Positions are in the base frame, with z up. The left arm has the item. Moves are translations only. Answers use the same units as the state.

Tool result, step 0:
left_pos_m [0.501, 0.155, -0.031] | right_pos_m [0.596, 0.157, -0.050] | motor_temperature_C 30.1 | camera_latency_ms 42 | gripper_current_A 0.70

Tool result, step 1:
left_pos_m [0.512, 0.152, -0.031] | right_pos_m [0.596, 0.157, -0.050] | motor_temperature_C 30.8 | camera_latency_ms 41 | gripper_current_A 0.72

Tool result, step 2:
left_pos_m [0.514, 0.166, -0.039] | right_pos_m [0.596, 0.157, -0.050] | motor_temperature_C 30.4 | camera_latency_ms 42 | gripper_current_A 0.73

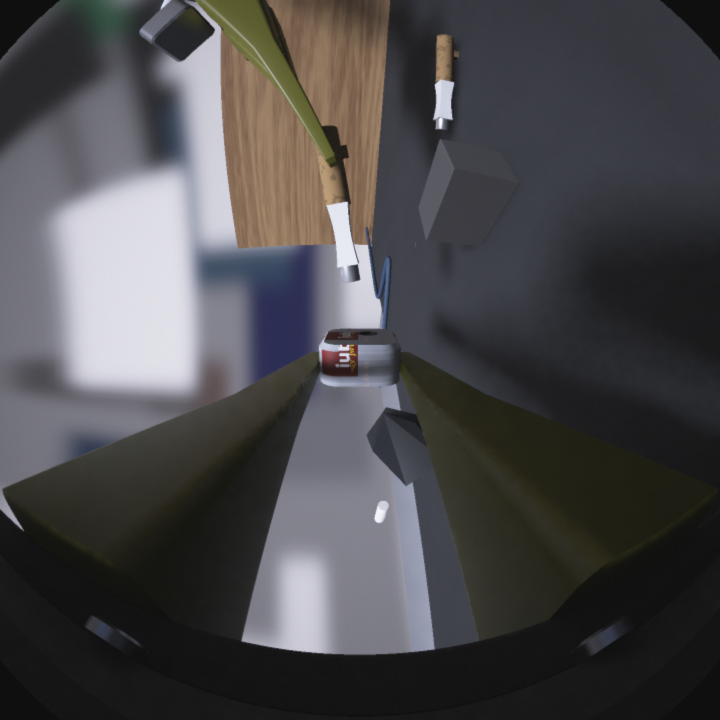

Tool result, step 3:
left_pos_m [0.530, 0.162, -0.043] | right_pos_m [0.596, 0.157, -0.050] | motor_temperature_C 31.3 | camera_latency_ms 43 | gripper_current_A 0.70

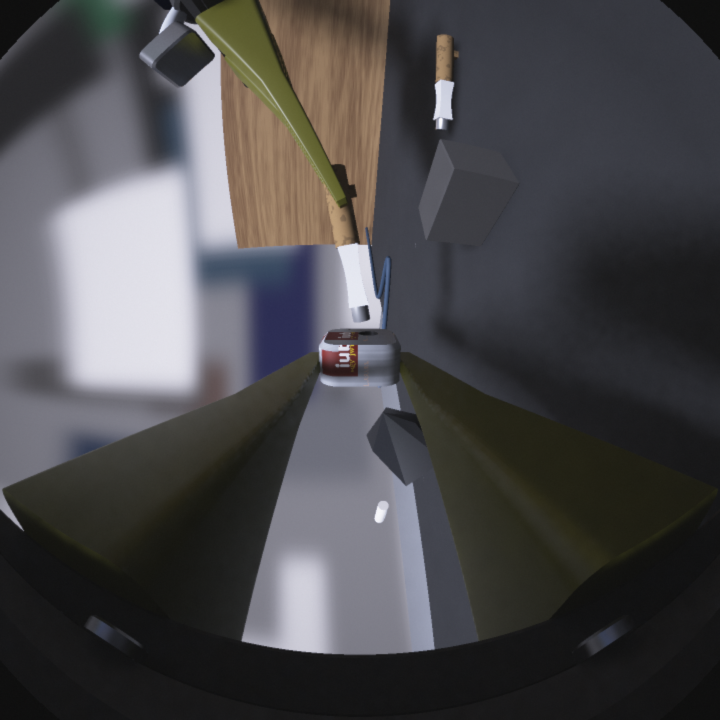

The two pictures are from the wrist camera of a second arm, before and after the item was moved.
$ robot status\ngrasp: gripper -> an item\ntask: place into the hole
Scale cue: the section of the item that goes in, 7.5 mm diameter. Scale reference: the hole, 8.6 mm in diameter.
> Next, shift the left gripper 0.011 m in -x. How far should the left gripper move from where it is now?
[-0.011, 0.000, 0.000]
